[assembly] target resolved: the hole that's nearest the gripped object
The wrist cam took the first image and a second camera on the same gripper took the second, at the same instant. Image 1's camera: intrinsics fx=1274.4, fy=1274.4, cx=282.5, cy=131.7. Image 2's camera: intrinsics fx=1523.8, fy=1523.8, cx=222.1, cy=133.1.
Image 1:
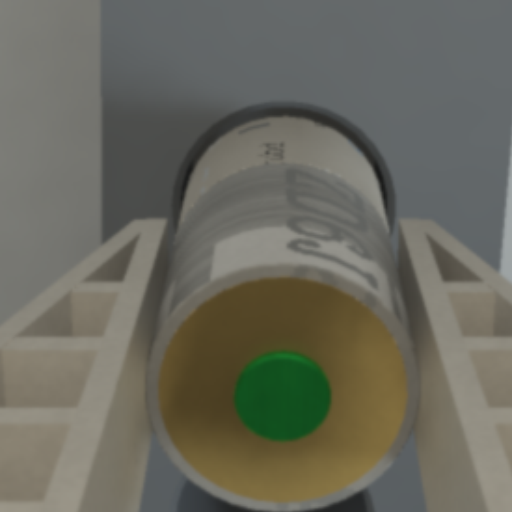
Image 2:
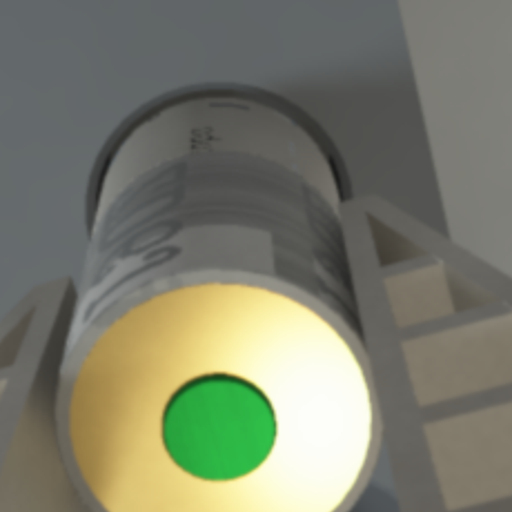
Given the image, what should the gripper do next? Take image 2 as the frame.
It's lined up and straight, so slide it straight in.
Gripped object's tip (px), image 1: (283, 211)
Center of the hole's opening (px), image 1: (283, 209)
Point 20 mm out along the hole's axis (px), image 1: (284, 267)
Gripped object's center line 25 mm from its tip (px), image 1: (283, 286)
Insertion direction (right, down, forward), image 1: [0.00, -0.28, 0.96]
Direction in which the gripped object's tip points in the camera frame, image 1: [0.00, -0.28, 0.96]
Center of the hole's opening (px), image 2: (219, 212)
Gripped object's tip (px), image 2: (219, 210)
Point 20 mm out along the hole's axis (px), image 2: (219, 280)
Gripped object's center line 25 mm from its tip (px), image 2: (219, 299)
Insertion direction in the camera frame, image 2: [0.00, -0.28, 0.96]
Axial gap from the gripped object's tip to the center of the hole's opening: 0 mm
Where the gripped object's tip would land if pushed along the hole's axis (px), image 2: (219, 210)
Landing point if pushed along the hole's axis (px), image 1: (283, 210)
